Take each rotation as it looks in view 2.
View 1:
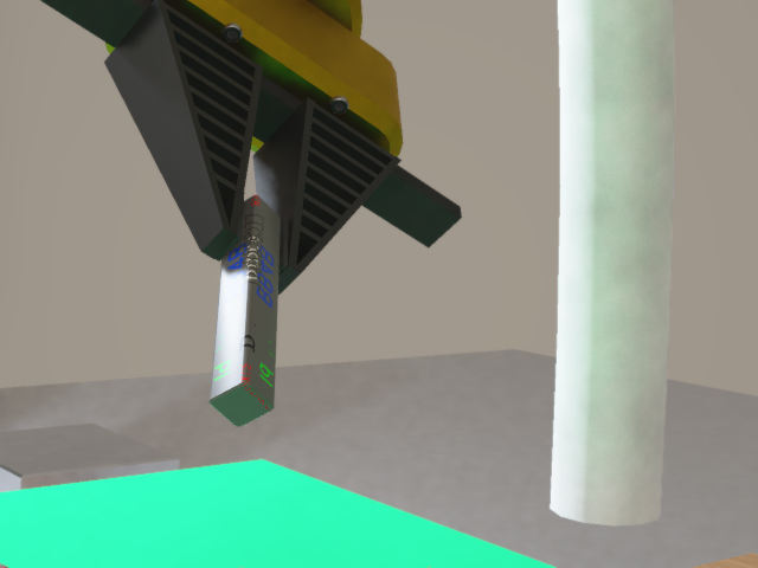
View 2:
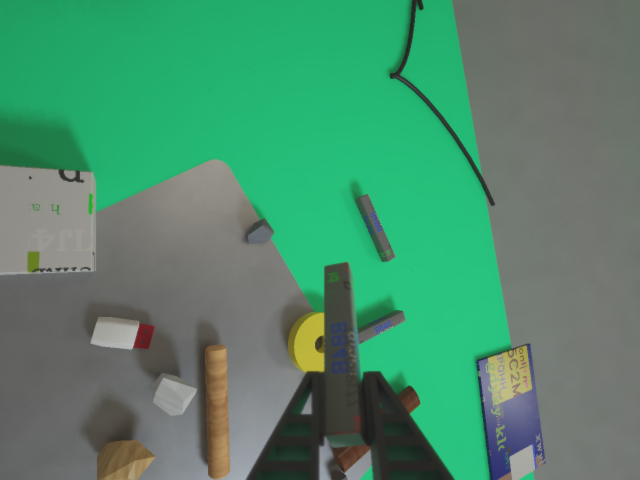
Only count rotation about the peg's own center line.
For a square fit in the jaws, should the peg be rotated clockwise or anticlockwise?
Clockwise
